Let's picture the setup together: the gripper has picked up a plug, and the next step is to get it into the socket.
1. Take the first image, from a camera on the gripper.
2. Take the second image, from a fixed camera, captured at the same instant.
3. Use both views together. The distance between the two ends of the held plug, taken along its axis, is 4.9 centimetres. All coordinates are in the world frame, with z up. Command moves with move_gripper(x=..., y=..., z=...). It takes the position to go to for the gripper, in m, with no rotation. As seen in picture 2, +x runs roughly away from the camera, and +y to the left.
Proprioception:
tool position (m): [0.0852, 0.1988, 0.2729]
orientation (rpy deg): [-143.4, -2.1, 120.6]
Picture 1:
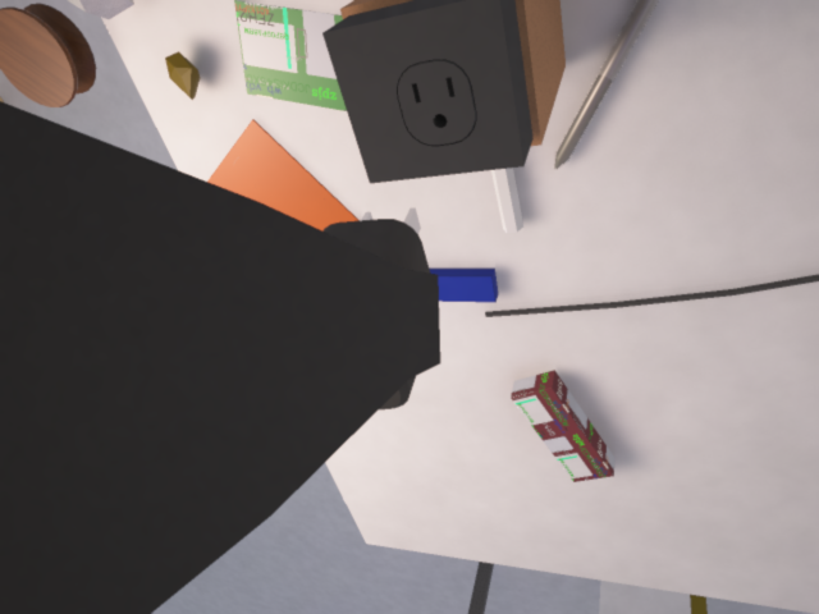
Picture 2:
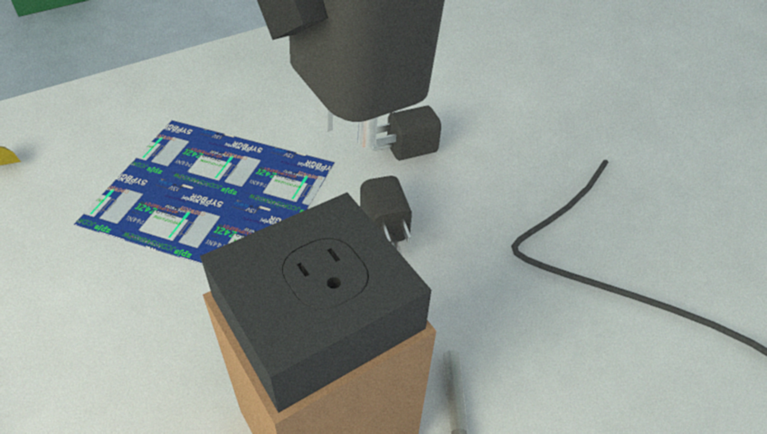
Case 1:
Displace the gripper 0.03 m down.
move_gripper(x=0.0852, y=0.1988, z=0.2429)

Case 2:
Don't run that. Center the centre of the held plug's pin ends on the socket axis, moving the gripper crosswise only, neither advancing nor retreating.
move_gripper(x=0.0921, y=0.2096, z=0.2729)

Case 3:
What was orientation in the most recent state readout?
[-143.4, -2.1, 120.6]
